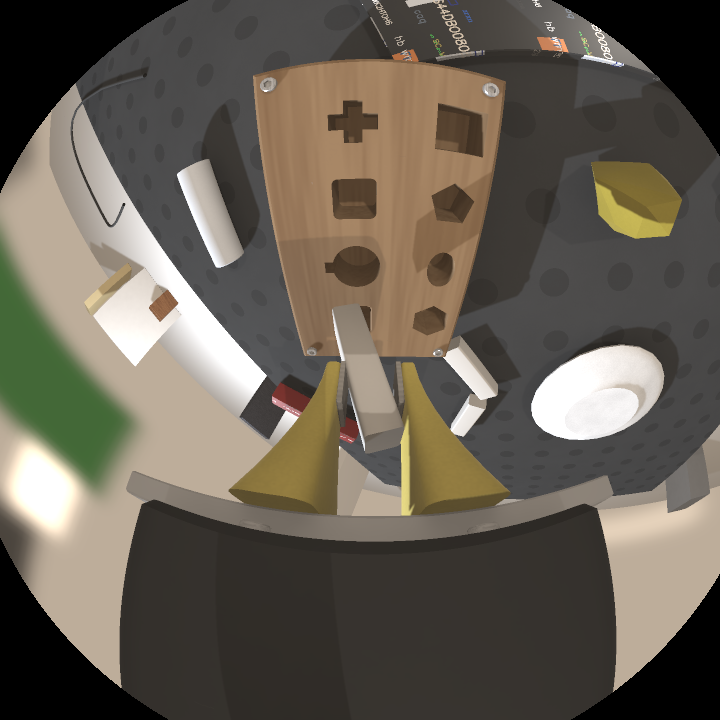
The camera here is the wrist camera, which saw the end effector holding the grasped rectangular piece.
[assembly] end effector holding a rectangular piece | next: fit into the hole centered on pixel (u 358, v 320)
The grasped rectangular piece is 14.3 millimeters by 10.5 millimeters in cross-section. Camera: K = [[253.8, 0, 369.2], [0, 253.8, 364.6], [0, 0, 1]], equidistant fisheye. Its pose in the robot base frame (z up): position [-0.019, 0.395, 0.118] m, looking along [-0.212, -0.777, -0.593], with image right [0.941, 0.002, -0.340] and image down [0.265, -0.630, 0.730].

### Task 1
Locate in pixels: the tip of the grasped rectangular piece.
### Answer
(346, 319)
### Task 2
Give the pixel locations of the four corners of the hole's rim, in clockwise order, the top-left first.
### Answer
(344, 307), (370, 307), (370, 332), (347, 332)
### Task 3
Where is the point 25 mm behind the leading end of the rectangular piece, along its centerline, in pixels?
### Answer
(361, 369)
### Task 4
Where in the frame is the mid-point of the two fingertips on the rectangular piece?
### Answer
(370, 375)
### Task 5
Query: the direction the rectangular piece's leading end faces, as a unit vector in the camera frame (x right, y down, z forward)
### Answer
[-0.25, -0.76, 0.60]
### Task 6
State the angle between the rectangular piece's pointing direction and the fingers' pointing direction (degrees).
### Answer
17
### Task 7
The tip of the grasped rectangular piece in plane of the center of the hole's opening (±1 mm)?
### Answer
No
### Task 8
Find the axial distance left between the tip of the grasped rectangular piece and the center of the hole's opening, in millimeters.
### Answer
9.5
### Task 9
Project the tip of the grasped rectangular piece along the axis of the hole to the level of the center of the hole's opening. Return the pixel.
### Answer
(348, 304)
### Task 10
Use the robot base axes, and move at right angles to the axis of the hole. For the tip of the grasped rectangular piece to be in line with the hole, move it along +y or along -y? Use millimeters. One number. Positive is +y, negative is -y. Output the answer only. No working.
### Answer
-8.5
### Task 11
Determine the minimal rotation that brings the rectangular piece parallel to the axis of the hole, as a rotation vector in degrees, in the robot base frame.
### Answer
[0, -15, 0]
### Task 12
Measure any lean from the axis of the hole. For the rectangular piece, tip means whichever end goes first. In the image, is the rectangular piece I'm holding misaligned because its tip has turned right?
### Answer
No
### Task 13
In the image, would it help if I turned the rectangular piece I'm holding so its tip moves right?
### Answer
Yes
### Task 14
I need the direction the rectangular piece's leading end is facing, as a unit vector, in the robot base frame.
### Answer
[-0.56, 0.01, -0.83]
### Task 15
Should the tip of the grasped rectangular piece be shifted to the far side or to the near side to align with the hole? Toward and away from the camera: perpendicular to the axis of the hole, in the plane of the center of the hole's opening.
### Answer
Far side
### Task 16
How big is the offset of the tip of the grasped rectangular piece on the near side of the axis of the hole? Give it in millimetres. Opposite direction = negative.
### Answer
8.0
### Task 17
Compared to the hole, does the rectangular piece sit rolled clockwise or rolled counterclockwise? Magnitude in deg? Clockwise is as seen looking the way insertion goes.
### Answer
0°
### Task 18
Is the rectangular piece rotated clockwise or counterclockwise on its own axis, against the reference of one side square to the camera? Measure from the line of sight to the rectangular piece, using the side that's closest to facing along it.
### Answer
Clockwise
